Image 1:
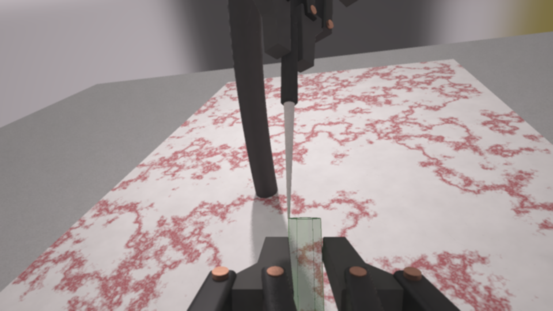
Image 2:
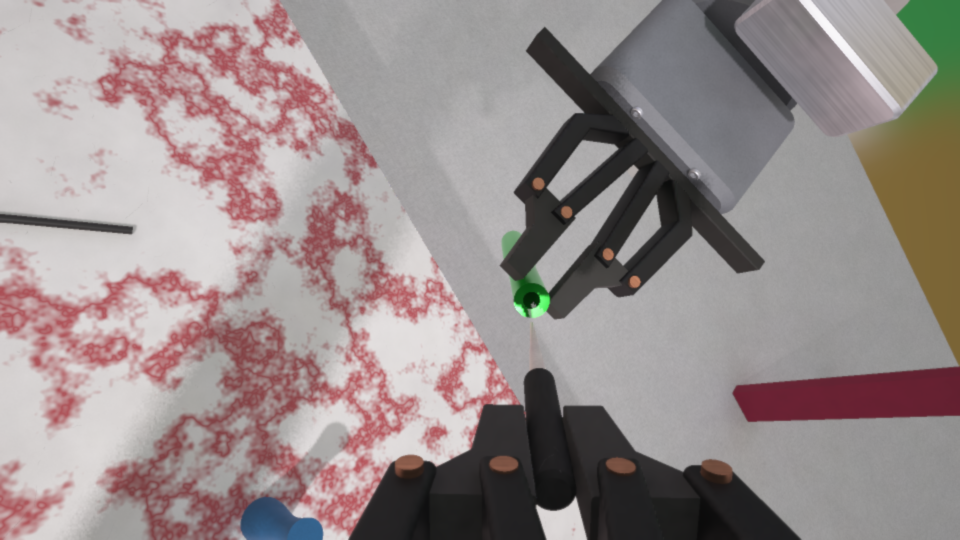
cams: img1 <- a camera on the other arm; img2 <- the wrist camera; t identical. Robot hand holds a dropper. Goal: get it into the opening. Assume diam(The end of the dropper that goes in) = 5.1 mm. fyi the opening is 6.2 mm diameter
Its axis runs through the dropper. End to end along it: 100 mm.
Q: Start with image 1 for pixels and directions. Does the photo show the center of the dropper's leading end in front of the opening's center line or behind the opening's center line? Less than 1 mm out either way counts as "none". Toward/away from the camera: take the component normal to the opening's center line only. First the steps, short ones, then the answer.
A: Image 1: tip at (288, 218), opening at (304, 218)
Image 2: tip at (531, 323), opening at (531, 300)
Let g be the gap along the axis, d the offset away from image 1's camera, and s the offset to the right in image 1
s ≈ -6.3 mm
In image 1 it looks -0.2 mm out along the axis: 1.0 g - 0.07 d = -0.2
In image 2 it looks -2.5 mm across the axis (right is positive): -0.92 d - 0.39 s = -2.5
Solving: g = 0.2 mm, d = 5.4 mm
So: behind
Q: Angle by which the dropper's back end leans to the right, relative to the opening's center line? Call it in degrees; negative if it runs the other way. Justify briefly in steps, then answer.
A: Tip at (288, 218)
50 mm back along its center line: (289, 107)
If it were straight, that would be at (287, 105)
The difference has a component of 1.3 px to the right
At about 2.21 px/mm, that's 1.3 / 2.21 = 0.6 mm
Its back end leans asin(0.6 / 50) = 1° that way, so its tip points to the left
So: 1
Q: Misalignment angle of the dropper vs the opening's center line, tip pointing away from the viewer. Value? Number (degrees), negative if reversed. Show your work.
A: Tip at (288, 218)
50 mm back along its center line: (289, 107)
If it were straight, that would be at (287, 105)
The difference has a component of 1.8 px away from the viewer
At about 0.93 px/mm, that's 1.8 / 0.93 = 1.9 mm
Its back end leans asin(1.9 / 50) = 2° that way, so its tip points toward the viewer
So: -2
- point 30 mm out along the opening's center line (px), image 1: (302, 144)
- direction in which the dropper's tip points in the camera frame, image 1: [-0.02, 0.95, -0.30]
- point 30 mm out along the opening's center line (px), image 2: (539, 324)
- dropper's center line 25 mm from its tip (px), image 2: (534, 346)
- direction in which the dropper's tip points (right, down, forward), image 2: [0.06, -0.19, 0.98]
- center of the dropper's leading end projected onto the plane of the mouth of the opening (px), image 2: (531, 322)
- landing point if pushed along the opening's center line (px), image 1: (288, 219)
